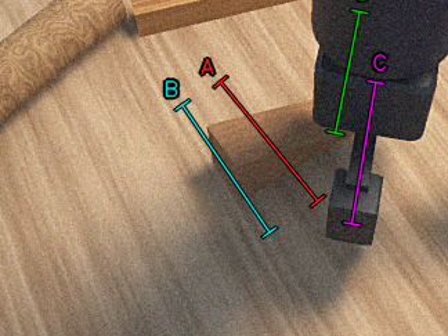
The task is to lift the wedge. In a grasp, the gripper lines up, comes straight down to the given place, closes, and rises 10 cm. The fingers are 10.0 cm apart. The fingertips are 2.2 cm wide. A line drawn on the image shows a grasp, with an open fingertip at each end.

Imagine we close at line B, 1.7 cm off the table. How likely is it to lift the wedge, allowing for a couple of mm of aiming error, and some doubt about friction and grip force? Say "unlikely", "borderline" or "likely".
likely
